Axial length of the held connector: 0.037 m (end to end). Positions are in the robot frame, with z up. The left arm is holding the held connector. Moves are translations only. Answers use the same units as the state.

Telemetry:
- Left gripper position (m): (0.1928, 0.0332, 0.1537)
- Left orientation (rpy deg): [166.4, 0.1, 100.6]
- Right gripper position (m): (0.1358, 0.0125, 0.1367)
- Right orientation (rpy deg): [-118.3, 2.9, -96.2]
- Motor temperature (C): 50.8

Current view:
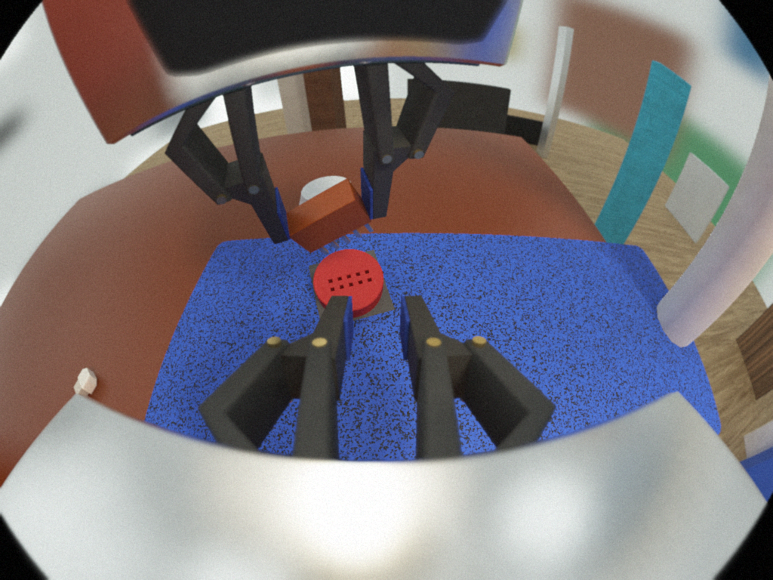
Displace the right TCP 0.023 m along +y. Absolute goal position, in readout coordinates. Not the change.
(0.1358, 0.0355, 0.1367)
